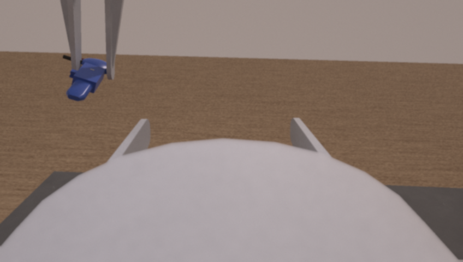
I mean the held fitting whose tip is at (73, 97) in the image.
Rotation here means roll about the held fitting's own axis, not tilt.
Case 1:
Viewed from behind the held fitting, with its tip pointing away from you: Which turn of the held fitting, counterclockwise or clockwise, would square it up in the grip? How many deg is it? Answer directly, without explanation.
17° clockwise
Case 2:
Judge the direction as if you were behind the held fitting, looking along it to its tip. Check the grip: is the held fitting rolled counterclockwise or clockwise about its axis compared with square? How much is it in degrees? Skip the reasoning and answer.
17° counterclockwise
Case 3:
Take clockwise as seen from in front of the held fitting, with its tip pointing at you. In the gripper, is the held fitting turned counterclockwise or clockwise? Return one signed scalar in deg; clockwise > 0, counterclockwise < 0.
17
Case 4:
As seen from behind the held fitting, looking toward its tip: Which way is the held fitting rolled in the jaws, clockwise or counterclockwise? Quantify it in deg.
17° counterclockwise
